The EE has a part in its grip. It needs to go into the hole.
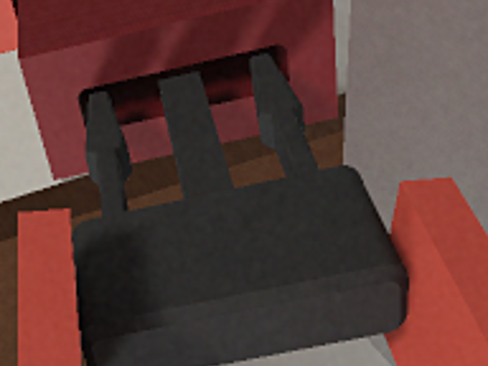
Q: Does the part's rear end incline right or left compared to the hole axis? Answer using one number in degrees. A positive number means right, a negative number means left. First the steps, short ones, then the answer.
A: Tip at [181, 92]
30 mm back along its center line: [221, 244]
If it were straight, that would be at [221, 244]
The difference has a component of 0.2 px left
At about 10.62 px/mm, that's 0.2 / 10.62 = 0.0 mm
Its rear end leans asin(0.0 / 30) = 0° that way
Answer: 0
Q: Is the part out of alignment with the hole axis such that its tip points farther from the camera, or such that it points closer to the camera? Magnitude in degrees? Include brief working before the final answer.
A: If it were straight, the part would be seen about 29° from end-on
It's seen about 29° from end-on
Its rear end leans 29 - 29 = 0°
Answer: 0 degrees
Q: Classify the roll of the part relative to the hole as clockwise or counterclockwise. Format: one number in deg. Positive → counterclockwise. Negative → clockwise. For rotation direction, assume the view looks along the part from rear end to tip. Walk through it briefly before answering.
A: Across its tip, its midline runs from [92, 112] to [271, 71]
Matched to the hole, that would run from [92, 112] to [271, 71]
So it's rolled about 0°
Answer: 0
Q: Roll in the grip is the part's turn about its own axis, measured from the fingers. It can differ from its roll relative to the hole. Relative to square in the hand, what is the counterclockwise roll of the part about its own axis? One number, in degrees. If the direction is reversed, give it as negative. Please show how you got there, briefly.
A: Across its tip, its midline runs from [92, 112] to [271, 71]
Square in the fingers, that would run from [90, 99] to [271, 84]
So it's rolled about 9° counterclockwise
Answer: 9
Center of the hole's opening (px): [183, 89]
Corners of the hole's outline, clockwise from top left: [75, 91], [286, 42], [290, 87], [86, 133]
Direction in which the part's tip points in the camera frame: [-0.05, -0.68, 0.73]
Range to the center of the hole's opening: 11.7 cm
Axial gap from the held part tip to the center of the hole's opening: 1.0 mm
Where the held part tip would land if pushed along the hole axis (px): [179, 88]
